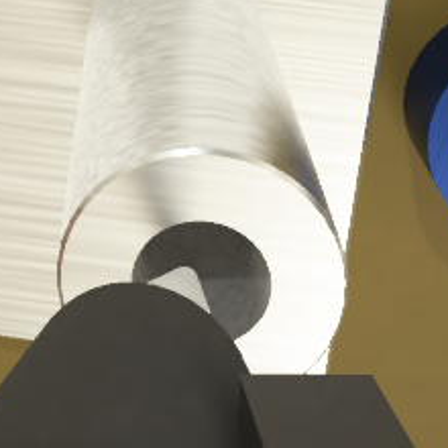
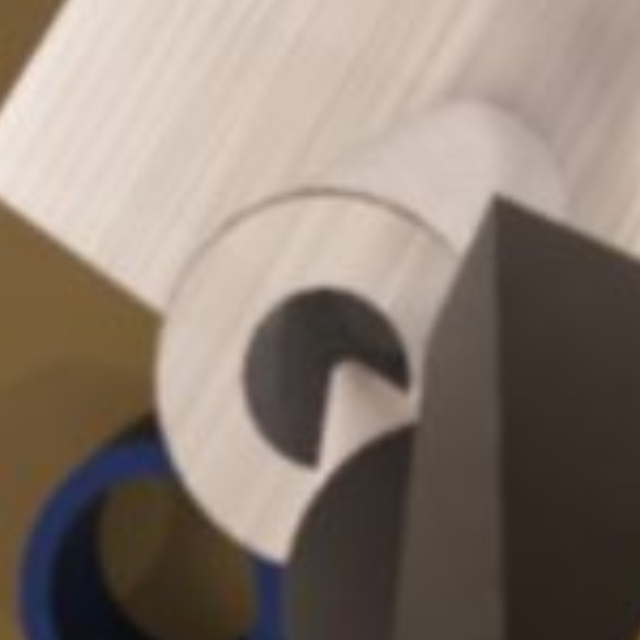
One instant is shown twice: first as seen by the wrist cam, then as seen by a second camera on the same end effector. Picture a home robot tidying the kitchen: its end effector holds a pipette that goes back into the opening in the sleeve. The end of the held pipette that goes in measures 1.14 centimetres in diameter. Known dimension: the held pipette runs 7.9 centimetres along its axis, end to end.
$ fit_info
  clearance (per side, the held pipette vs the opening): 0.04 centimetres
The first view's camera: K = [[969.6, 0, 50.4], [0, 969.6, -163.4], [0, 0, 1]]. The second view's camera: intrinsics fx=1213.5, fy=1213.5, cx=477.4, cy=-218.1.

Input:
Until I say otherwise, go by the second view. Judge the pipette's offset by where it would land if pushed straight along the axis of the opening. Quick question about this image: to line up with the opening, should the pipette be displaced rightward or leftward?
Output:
It should be displaced leftward.
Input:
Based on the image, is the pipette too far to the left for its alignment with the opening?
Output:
No
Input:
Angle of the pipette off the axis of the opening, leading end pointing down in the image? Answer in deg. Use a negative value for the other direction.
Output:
-0.5
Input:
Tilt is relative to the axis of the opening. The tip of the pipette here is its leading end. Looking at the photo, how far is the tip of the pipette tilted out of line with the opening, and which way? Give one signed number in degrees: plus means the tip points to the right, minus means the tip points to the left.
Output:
-21.8°
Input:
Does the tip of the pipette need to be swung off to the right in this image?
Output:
Yes.
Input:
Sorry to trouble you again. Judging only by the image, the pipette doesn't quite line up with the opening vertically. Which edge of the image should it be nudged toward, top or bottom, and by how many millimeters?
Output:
Bottom, 0.6 mm
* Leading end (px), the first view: [185, 280]
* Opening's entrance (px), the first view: [201, 284]
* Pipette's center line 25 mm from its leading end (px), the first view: [143, 393]
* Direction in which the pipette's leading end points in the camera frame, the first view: [0.23, 0.17, 0.96]
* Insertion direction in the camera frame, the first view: [0.09, -0.18, 0.98]
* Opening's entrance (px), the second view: [325, 377]
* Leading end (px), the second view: [349, 379]
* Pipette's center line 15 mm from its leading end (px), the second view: [386, 468]
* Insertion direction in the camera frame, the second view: [0.14, 0.15, 0.98]
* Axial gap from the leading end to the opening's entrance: 2.0 mm
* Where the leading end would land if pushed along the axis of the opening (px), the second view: [356, 369]
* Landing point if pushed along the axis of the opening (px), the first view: [183, 266]
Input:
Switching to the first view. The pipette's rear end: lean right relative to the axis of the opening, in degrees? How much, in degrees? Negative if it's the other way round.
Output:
-6.6
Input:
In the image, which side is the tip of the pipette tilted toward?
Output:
Right
